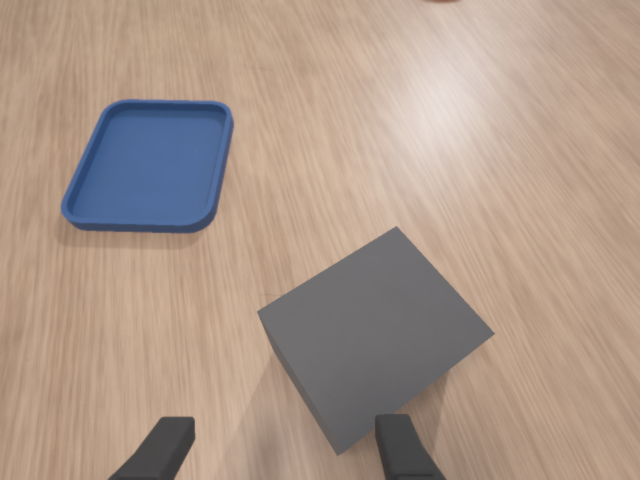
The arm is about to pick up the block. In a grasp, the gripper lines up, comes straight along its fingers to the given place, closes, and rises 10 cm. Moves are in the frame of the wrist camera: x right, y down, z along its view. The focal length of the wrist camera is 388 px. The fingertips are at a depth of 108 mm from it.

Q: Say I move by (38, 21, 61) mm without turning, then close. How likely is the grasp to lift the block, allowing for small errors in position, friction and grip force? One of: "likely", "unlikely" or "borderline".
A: unlikely
